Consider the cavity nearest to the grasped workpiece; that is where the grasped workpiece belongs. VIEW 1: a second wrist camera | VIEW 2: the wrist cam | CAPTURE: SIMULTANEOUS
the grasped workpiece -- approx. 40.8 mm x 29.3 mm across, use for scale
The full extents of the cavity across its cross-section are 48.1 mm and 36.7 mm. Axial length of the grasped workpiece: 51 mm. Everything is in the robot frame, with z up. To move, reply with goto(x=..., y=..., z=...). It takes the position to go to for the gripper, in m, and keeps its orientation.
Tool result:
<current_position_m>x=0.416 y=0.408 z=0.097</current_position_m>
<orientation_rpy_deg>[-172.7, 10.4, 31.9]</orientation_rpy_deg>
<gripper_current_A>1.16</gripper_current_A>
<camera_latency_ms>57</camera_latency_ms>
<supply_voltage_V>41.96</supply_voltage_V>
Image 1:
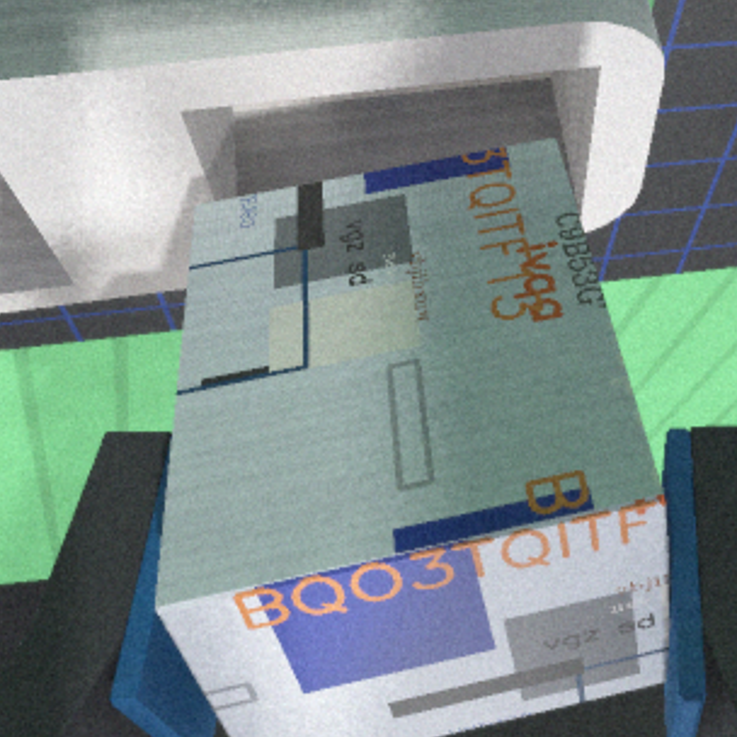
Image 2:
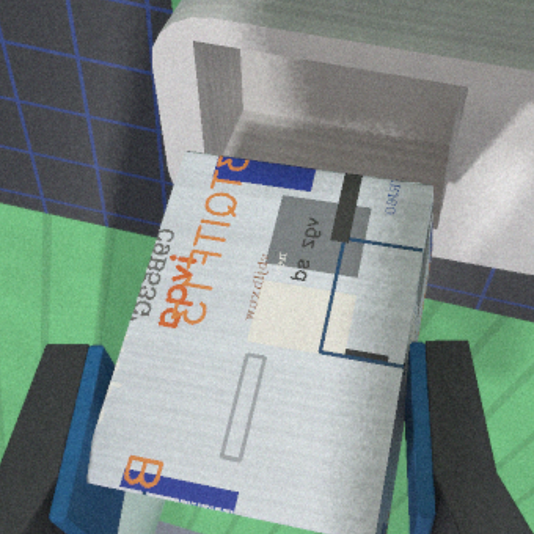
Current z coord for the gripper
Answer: 0.097

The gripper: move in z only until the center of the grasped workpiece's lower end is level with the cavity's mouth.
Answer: goto(x=0.416, y=0.408, z=0.083)
